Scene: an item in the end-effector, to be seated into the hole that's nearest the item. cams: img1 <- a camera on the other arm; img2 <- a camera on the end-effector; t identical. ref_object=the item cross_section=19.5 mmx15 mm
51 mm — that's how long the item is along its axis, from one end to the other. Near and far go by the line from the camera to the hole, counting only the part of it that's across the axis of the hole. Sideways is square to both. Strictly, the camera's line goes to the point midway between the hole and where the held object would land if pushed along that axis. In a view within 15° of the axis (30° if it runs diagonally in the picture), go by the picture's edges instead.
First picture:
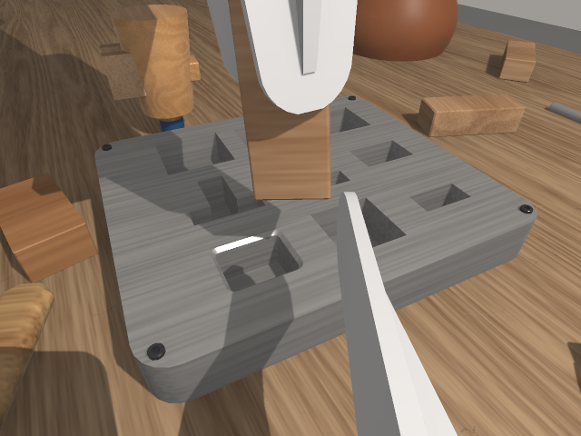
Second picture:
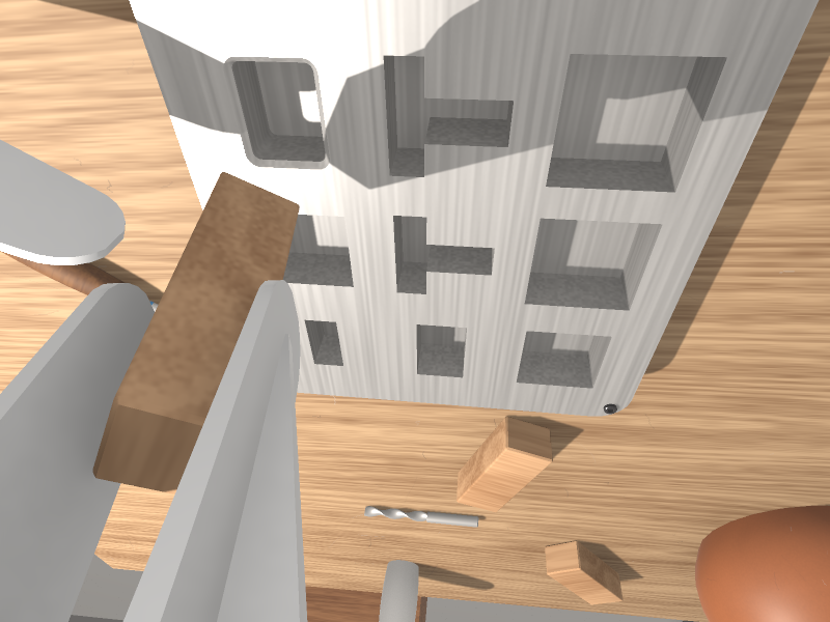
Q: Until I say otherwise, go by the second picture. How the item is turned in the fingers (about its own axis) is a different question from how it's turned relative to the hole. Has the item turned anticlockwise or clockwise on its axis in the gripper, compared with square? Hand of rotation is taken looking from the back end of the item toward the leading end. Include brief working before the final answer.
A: Across its leading end, its midline runs from [211, 210] to [280, 238]
Square in the fingers, that would run from [211, 226] to [281, 224]
So it's rolled about 31° clockwise
Answer: Clockwise
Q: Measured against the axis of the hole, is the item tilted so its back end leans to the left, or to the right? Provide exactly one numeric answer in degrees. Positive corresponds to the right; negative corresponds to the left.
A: +6
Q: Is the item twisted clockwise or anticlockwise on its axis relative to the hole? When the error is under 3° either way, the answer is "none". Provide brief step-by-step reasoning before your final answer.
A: Across its leading end, its midline runs from [211, 210] to [280, 238]
Matched to the hole, that would run from [211, 226] to [281, 224]
So it's rolled about 31° clockwise
Answer: Clockwise
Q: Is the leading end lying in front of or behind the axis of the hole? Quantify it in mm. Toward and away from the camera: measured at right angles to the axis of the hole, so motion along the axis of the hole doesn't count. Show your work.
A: The second picture: leading end at [246, 225], hole at [279, 117]
The first picture: leading end at [294, 187], hole at [256, 258]
Let g be the gap along the axis, d the offset away from the second picture's camera, and s the offset to the right in the second picture
s ≈ 5.7 mm
In the second picture it looks 20.5 mm out along the axis: 0.51 g + 0.86 d - 0.04 s = 20.5
In the first picture it looks 18.0 mm out along the axis: 0.71 g - 0.24 d + 0.66 s = 18.0
Solving: g = 23.5 mm, d = 10.2 mm
Answer: Behind, 10.2 mm
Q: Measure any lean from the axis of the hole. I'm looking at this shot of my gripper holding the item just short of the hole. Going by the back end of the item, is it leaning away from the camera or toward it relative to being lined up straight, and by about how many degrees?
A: Toward the camera, 5°
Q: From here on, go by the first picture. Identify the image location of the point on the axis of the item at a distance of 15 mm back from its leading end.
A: [290, 133]
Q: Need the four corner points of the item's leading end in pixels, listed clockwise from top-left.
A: [264, 176], [328, 175], [327, 199], [257, 200]
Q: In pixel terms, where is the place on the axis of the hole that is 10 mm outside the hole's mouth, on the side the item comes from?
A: [254, 232]
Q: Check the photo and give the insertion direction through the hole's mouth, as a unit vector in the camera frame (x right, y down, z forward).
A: [0.00, 0.78, 0.63]
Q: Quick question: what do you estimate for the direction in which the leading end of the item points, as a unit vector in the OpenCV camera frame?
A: [0.07, 0.85, 0.52]
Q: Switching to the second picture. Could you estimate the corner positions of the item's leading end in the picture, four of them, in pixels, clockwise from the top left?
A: [225, 173], [296, 204], [265, 269], [199, 244]
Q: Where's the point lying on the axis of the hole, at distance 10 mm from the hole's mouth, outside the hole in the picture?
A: [264, 138]
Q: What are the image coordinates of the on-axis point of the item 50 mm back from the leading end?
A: [167, 451]
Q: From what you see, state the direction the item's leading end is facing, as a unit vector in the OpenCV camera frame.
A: [-0.03, -0.69, 0.72]
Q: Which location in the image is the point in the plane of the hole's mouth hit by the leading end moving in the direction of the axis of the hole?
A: [281, 166]
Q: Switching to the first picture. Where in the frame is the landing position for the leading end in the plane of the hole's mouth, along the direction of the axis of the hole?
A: [293, 250]
